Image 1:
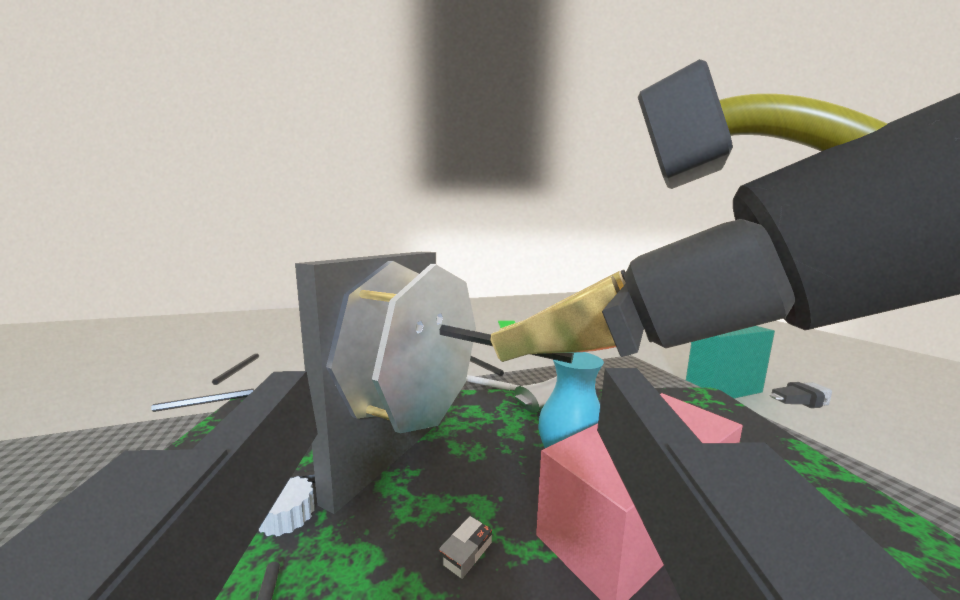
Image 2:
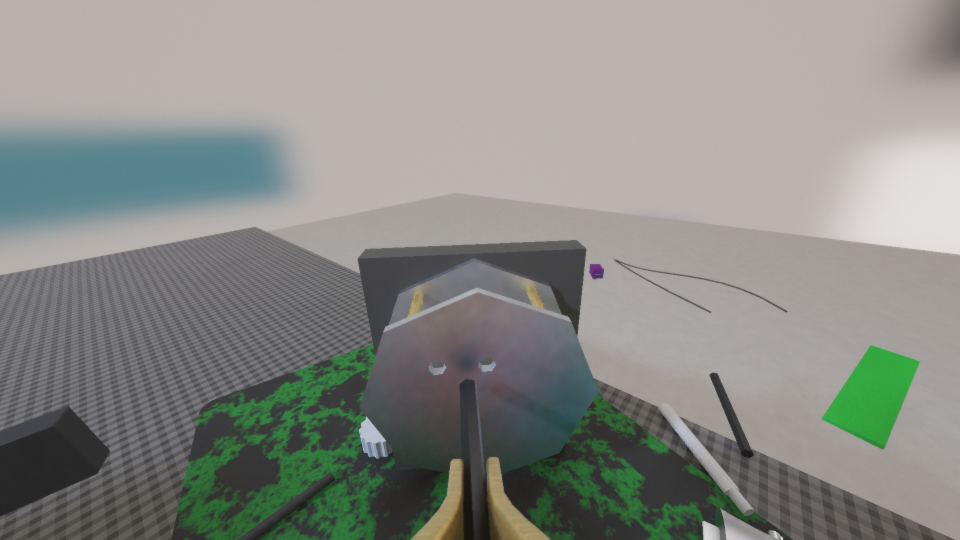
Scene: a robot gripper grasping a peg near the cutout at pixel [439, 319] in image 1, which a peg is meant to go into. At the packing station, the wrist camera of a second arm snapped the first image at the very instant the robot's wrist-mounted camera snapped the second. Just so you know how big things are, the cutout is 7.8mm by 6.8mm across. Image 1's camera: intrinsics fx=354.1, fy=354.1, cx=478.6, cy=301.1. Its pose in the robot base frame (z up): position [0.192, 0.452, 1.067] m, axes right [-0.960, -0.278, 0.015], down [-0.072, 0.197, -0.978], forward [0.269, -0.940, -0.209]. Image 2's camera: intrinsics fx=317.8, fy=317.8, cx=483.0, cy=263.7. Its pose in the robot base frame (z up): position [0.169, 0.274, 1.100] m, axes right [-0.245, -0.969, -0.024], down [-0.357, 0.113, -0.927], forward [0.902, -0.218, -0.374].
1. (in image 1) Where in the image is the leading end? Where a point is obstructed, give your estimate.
(442, 329)
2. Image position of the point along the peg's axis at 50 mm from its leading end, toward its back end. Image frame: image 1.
(519, 346)
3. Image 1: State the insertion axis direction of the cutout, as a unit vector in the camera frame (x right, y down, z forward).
[-0.89, -0.11, 0.44]
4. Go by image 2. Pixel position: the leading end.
(468, 385)
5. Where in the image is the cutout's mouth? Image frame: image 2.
(486, 364)
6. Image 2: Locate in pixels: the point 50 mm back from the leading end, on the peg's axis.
(476, 523)
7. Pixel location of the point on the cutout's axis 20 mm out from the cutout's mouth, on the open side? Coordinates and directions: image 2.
(490, 400)
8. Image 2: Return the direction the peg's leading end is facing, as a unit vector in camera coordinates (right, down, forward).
[-0.09, -0.41, 0.91]
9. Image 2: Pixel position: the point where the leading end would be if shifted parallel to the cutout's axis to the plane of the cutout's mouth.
(467, 373)
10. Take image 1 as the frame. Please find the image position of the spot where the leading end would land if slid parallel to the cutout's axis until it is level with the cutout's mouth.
(432, 328)
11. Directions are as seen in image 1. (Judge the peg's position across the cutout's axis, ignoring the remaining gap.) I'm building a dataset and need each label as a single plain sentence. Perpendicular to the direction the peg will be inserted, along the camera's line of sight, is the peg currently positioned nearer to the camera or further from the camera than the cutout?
It is positioned nearer to the camera.
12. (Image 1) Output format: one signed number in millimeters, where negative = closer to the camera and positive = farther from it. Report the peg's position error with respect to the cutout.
-7
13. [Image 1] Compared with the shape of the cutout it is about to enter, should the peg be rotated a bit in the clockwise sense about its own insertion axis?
No
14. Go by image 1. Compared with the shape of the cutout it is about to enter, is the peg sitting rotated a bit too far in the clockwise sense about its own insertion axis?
Yes
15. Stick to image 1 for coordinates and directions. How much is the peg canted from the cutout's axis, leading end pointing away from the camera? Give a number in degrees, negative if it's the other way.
-2
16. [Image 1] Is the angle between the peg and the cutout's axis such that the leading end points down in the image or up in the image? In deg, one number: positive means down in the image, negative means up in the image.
-2
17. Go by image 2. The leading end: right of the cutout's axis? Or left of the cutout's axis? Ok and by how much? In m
left, 0.008 m
